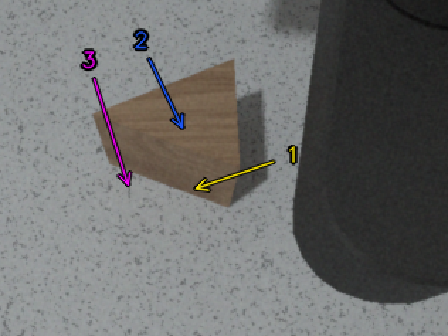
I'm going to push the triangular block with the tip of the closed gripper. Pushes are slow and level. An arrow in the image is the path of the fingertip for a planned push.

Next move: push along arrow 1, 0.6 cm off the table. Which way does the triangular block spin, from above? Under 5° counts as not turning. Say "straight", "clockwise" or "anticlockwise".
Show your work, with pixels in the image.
The push goes from (273, 161) to (196, 188).
In the image, it goes mostly left.
The center of mass is at (188, 140). Projected to the push's height, it's at (187, 156).
The push's line passes below the center of mass.
Pushing left, below the center of mass, turns it clockwise.
Answer: clockwise
